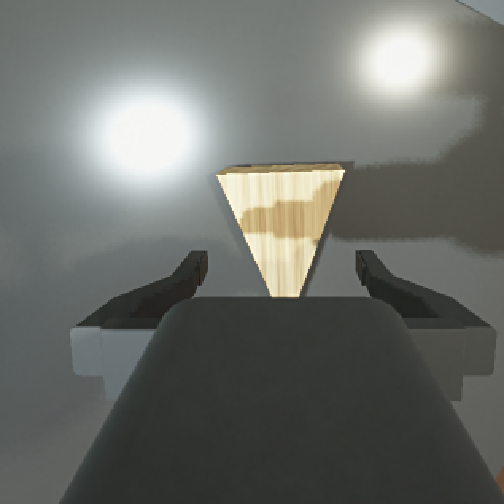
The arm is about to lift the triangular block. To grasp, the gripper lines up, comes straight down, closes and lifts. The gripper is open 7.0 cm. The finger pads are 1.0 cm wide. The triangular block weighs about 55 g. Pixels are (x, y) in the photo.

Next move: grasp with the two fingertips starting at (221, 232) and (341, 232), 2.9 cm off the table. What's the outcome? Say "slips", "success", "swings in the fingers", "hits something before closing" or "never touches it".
never touches it
